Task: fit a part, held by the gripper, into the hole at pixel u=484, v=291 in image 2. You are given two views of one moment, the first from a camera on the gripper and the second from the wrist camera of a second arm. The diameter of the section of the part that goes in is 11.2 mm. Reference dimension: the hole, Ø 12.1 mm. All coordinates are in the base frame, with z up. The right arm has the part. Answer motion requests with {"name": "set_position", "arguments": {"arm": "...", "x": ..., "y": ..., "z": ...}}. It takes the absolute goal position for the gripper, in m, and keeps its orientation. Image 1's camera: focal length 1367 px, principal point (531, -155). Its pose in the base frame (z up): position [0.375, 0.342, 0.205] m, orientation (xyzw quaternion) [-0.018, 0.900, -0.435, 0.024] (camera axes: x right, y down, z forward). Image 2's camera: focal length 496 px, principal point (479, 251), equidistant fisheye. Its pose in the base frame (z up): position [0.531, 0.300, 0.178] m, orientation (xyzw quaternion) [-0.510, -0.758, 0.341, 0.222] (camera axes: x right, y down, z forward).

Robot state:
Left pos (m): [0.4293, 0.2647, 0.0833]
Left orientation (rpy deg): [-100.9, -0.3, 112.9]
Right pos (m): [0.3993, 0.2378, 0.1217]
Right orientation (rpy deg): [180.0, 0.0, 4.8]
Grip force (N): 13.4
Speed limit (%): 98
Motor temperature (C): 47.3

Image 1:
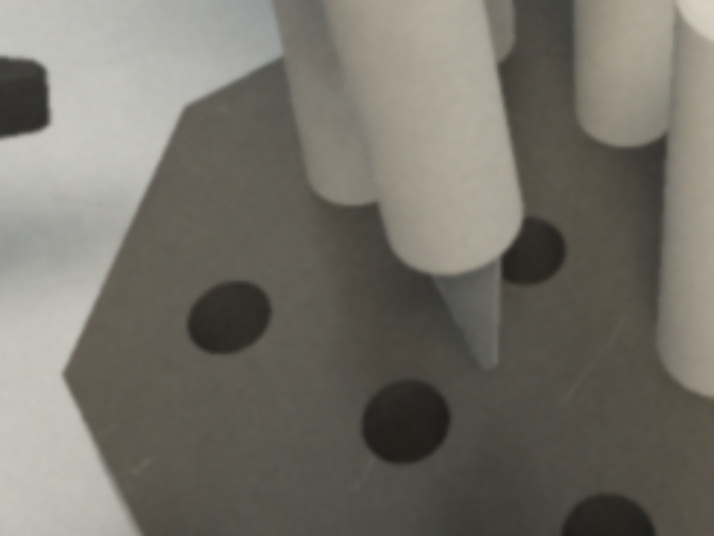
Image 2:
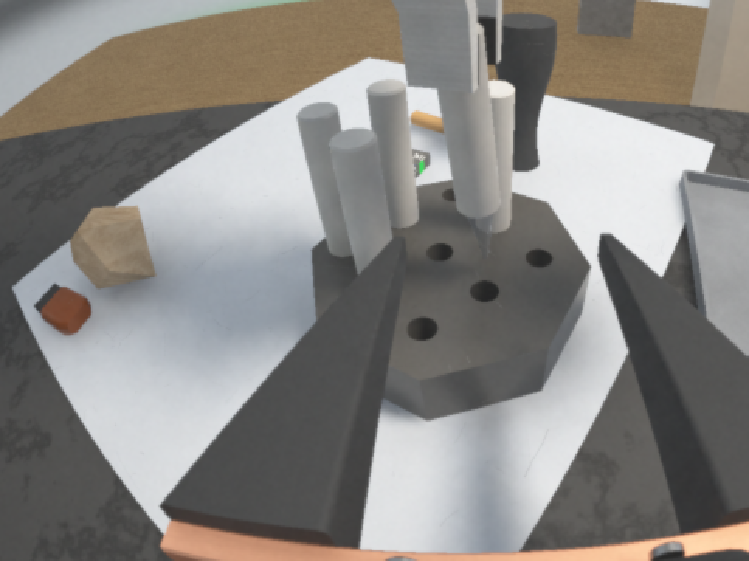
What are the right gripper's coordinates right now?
[0.3993, 0.2378, 0.1217]
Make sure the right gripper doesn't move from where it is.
{"name": "set_position", "arguments": {"arm": "right", "x": 0.3993, "y": 0.2378, "z": 0.1217}}
